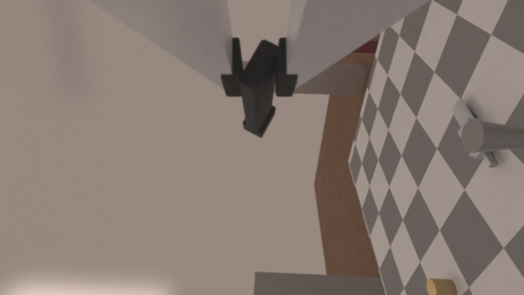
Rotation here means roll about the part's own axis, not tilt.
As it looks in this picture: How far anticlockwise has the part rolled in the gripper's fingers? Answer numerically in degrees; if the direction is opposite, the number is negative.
-28
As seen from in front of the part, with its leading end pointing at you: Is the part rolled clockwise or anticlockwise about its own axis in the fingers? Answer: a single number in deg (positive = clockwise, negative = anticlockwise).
-28
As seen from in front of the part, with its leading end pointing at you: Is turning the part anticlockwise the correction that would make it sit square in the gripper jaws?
no
